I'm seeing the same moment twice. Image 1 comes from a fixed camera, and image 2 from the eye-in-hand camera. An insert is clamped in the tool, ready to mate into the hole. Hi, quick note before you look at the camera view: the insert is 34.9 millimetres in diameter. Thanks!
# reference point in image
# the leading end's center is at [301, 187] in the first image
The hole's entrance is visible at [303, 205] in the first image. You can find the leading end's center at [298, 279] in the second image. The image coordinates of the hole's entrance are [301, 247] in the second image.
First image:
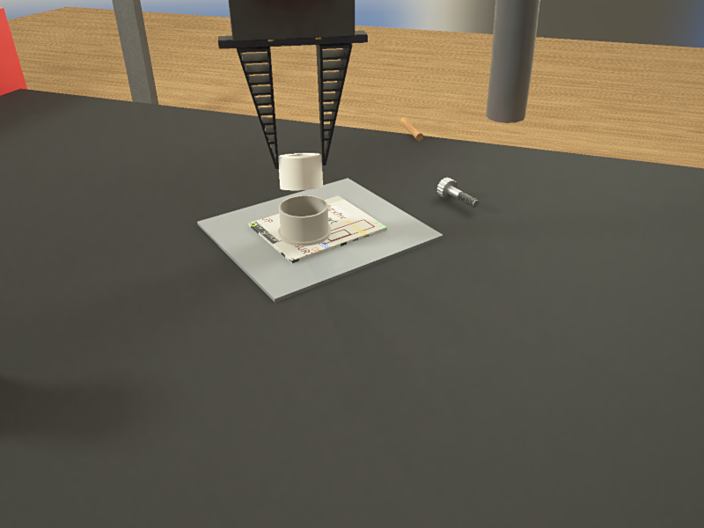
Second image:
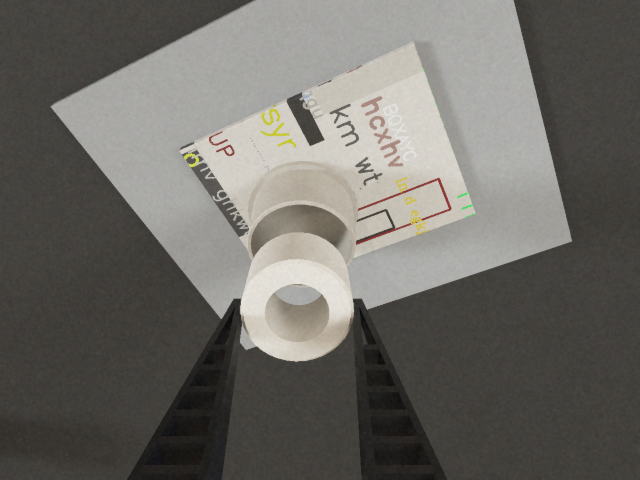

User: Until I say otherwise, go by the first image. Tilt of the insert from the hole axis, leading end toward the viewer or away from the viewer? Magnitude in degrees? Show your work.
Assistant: If it were straight, the insert would be seen about 65° from end-on
It's seen about 82° from end-on
Its tail end leans 82 - 65 = 17° away from the viewer, so its leading end points toward the viewer
Answer: 17 deg toward
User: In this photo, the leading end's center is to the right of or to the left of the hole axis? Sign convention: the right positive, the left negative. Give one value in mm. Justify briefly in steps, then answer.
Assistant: Leading end at [301, 187], hole at [303, 205]
Gap along the axis ≈ 17.5 mm
Pushed straight in, it lands at [302, 206]
Its miss has a component of 0.6 px to the left
Scale that way ≈ 1.2 px/mm
Offset = 0.6 / 1.2 = 0.5 mm
Answer: -0.5
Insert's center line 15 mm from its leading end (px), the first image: [300, 168]
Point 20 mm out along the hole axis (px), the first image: [302, 183]
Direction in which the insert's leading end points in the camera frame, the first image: [0.04, 0.97, 0.25]
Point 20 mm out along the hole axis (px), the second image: [300, 282]
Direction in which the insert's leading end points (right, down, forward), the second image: [-0.02, -0.33, 0.94]
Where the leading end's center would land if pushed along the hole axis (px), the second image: [300, 249]
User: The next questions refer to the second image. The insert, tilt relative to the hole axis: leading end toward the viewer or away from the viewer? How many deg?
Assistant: 17 deg away
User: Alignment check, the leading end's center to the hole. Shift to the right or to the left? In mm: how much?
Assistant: 0.5 mm right
